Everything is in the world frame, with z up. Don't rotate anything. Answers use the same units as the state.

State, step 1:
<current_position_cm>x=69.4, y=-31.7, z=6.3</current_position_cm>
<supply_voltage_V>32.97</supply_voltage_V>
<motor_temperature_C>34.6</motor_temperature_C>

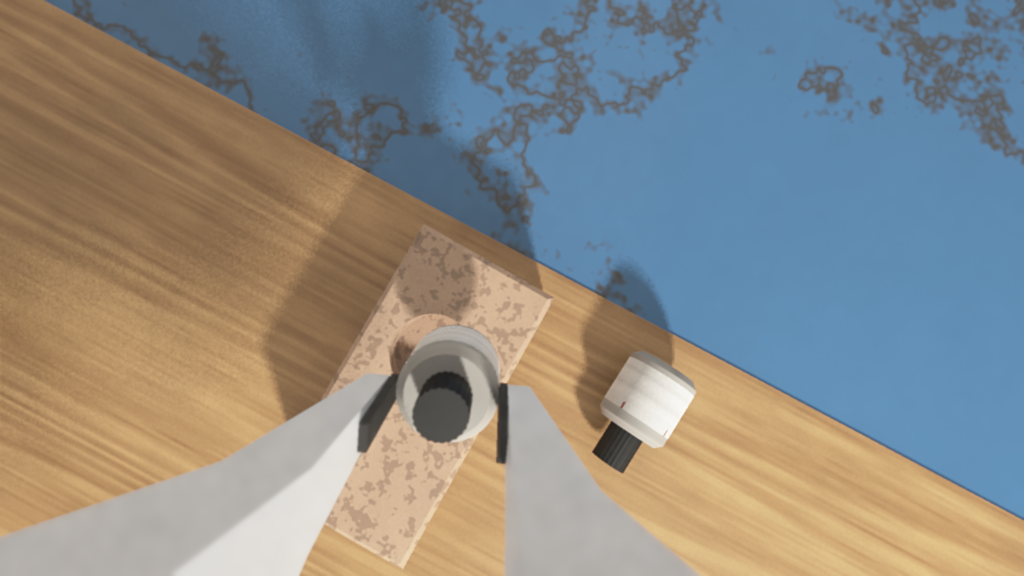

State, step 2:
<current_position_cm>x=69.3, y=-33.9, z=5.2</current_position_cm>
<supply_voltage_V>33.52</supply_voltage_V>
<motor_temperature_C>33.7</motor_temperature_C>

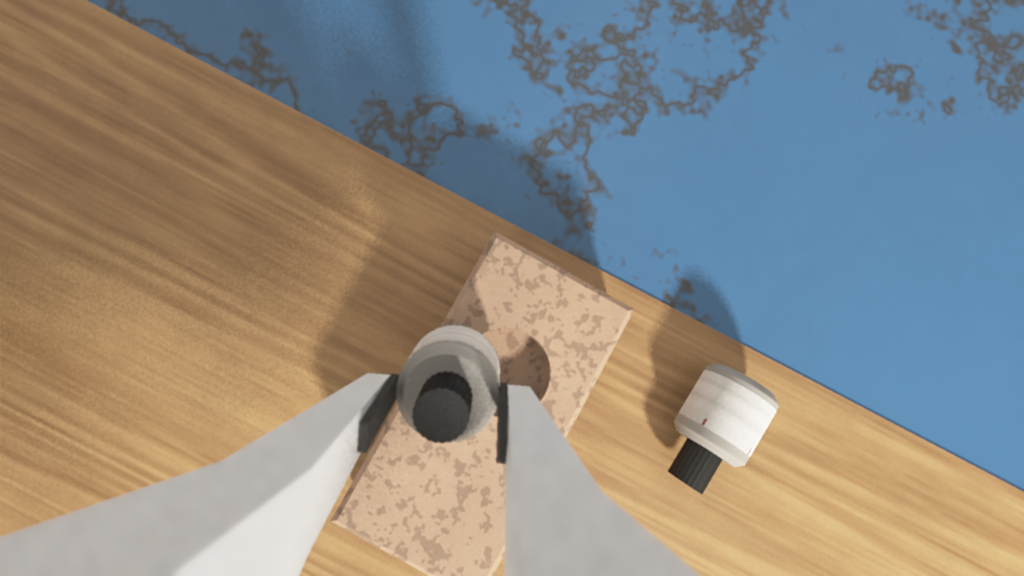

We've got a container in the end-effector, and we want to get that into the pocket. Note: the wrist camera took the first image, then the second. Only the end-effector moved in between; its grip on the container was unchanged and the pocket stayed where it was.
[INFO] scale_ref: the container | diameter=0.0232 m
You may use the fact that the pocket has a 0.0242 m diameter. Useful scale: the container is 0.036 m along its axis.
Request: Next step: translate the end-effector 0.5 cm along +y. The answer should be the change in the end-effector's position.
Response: x=0.0, y=0.5, z=0.0
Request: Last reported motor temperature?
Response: 33.7 C
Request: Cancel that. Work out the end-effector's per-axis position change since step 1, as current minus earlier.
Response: x=-0.1, y=-2.2, z=-1.1
